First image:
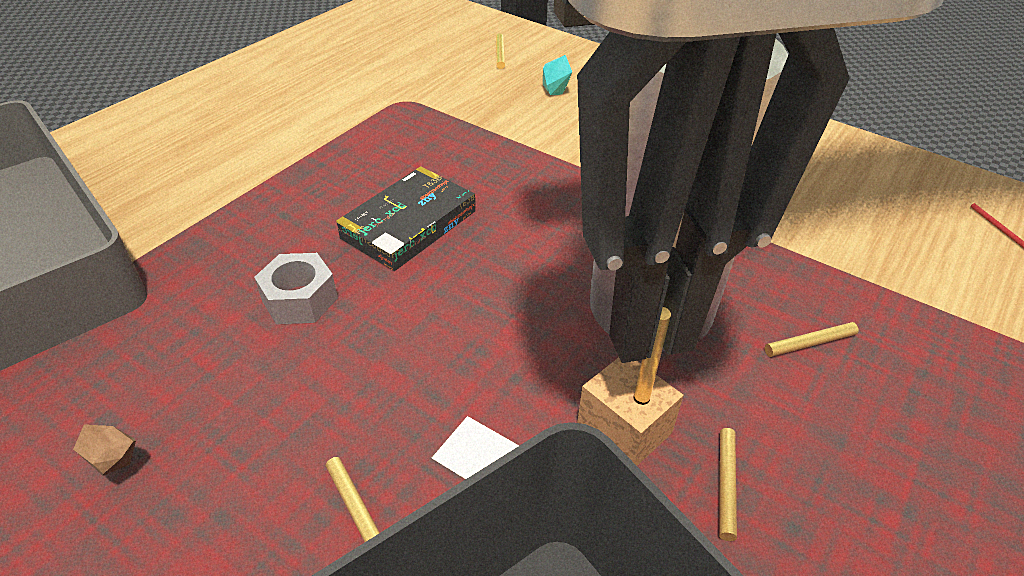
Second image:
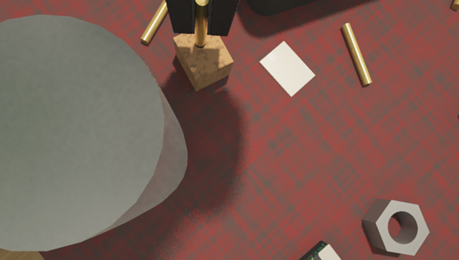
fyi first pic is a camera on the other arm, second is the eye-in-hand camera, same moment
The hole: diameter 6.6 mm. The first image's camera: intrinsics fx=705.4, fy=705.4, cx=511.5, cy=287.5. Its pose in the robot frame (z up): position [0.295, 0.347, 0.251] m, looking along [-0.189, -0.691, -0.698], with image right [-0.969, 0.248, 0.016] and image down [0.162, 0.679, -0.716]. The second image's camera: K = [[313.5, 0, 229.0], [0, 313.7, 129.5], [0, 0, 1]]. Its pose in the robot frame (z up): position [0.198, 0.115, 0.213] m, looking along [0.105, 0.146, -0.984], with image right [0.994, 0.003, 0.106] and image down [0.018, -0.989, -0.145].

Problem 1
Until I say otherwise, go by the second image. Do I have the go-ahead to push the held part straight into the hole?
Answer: Yes. It's lined up and straight, so push it straight in.
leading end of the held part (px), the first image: (642, 395)
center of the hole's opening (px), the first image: (641, 398)
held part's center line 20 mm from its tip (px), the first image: (650, 363)
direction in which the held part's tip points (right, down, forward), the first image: [-0.01, 0.71, 0.70]
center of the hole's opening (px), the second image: (200, 43)
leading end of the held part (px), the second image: (200, 41)
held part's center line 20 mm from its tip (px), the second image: (201, 26)
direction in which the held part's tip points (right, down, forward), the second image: [-0.11, 0.15, 0.98]
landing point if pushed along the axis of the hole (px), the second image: (200, 42)
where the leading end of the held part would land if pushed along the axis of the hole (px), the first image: (641, 398)
